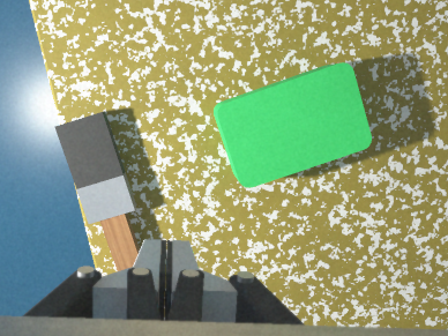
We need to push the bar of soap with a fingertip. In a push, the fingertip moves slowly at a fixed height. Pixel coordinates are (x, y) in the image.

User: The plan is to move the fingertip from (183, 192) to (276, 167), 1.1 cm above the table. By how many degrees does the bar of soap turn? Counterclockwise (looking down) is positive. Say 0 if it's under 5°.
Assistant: 24

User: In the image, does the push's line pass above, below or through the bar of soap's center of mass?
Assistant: Below it

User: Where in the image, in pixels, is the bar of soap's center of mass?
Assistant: (289, 124)

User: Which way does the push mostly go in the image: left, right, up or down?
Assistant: right
